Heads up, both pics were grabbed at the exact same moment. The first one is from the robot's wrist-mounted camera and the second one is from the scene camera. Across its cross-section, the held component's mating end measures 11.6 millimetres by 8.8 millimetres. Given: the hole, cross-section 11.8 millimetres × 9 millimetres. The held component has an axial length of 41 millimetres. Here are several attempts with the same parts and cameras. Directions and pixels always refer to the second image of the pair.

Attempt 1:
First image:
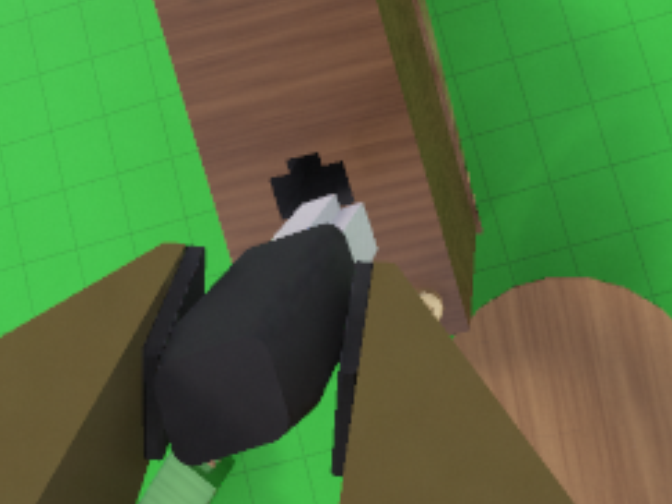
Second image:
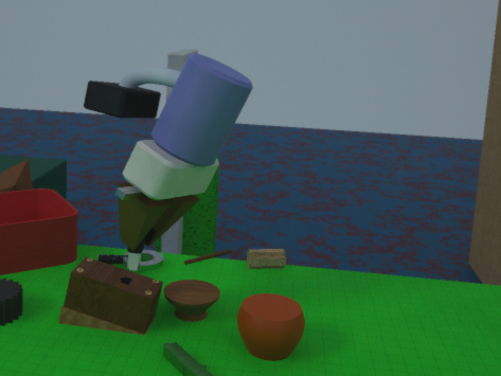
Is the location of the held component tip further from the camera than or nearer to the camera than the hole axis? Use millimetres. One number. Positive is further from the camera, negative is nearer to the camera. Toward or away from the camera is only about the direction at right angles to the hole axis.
+3.9

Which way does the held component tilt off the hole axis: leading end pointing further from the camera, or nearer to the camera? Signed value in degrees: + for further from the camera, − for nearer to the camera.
-2.4
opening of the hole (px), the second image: (126,280)

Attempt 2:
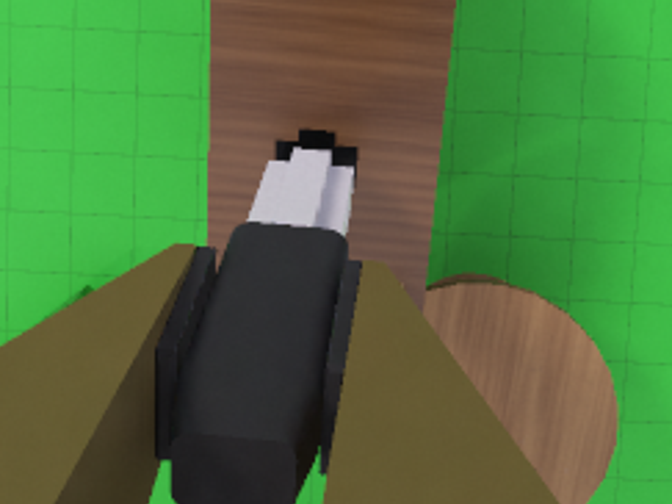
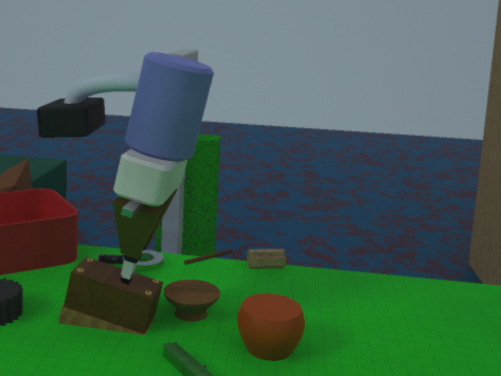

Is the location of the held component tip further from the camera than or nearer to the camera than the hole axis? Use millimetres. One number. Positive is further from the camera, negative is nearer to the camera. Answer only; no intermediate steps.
0.0

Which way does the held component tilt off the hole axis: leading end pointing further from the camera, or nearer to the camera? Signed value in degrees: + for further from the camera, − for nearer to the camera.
0.0
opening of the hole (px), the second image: (126,280)

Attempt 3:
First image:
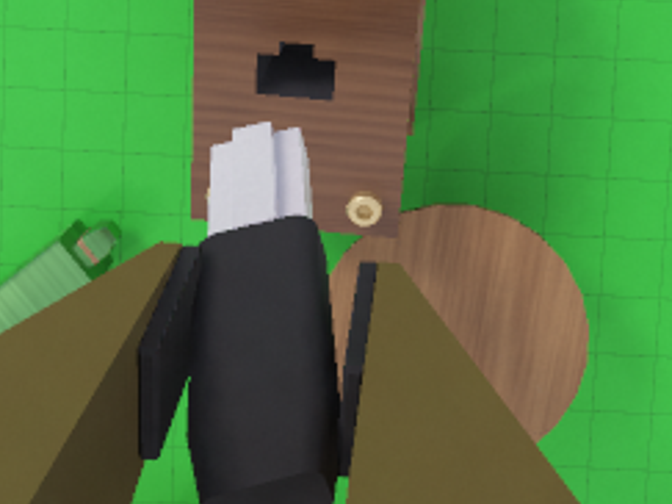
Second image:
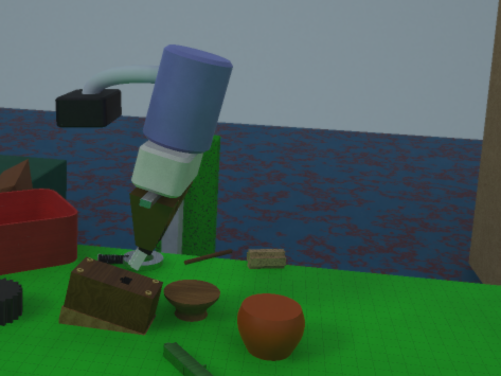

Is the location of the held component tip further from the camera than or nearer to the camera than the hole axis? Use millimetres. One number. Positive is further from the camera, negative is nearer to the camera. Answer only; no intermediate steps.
-2.5

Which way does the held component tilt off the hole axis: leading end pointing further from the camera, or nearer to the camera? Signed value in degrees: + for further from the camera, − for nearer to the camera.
-11.2
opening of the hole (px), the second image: (126,280)

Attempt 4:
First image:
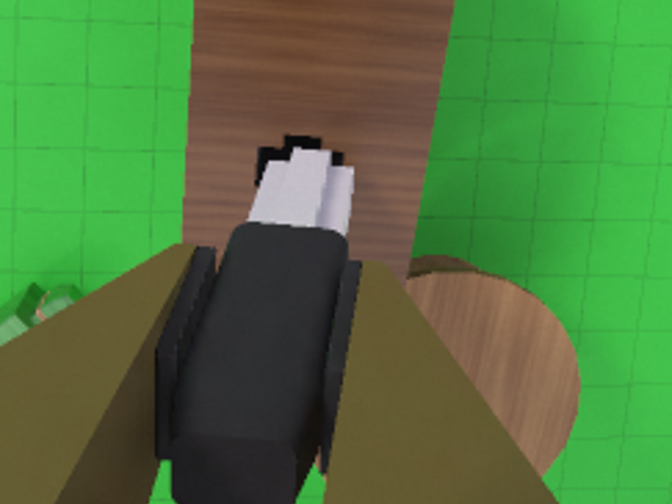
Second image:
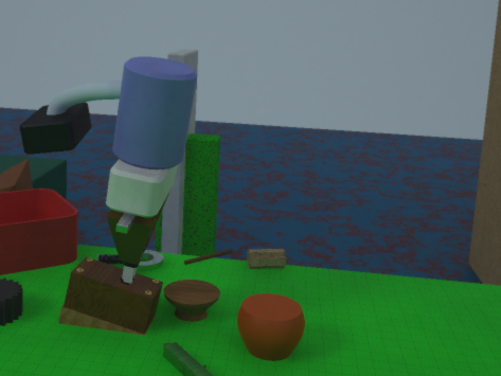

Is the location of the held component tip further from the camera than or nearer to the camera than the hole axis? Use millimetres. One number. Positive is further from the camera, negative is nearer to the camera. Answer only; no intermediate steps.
+1.4

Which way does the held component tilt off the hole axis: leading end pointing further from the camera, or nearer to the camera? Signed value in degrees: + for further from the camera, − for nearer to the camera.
+5.9
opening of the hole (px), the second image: (126,280)

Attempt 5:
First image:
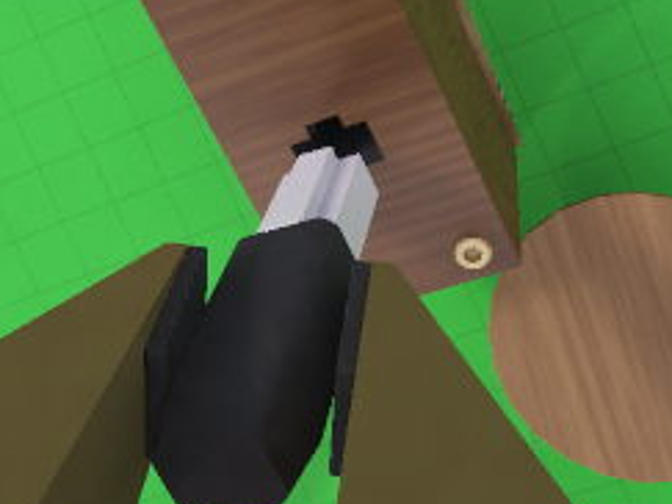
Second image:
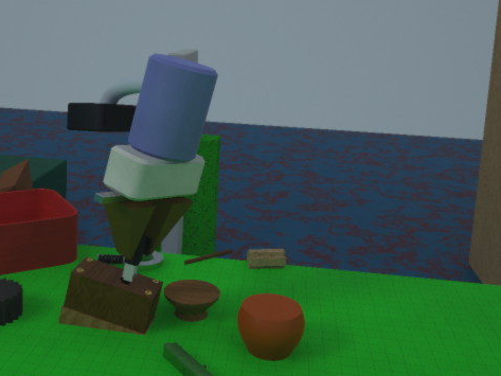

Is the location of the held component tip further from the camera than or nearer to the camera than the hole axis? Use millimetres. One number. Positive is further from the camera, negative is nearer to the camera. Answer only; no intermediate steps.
-1.4

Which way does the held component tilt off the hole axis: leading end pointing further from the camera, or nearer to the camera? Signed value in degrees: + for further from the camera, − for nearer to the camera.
+3.2
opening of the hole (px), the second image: (126,280)
